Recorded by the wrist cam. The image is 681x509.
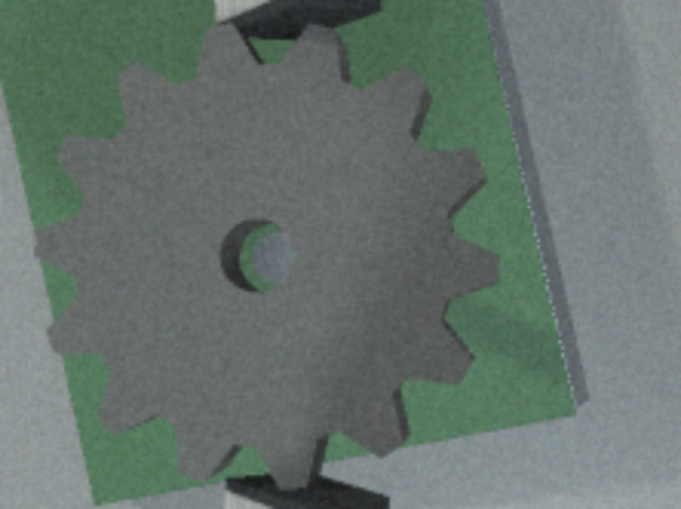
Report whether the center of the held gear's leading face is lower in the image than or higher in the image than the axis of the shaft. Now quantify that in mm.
0 mm

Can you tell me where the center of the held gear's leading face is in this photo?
[273, 258]

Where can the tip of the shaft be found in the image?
[279, 258]

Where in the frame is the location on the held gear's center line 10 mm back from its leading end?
[259, 256]

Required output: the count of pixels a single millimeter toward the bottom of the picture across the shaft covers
7.7

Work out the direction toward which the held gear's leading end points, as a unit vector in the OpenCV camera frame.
[0.25, 0.00, 0.97]

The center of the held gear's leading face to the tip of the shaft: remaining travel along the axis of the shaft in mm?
Unclear when looking along the axis: roughly 1 to 19 mm. A side view would settle it.

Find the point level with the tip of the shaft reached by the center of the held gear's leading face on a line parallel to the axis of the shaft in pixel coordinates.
[286, 258]

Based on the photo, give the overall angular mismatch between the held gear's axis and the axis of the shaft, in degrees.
2°
